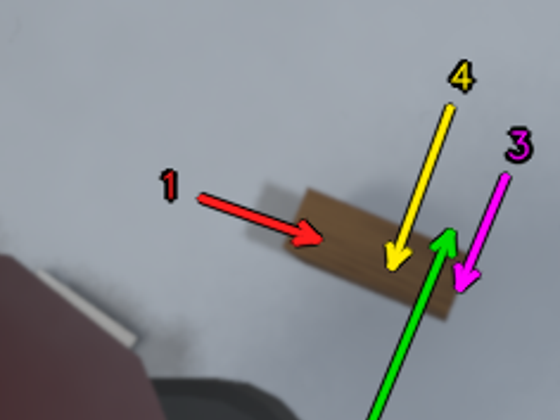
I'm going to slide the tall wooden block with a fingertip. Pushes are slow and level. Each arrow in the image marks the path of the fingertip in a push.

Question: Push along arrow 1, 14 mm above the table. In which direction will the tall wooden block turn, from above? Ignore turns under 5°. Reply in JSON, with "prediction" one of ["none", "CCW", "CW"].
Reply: {"prediction": "none"}
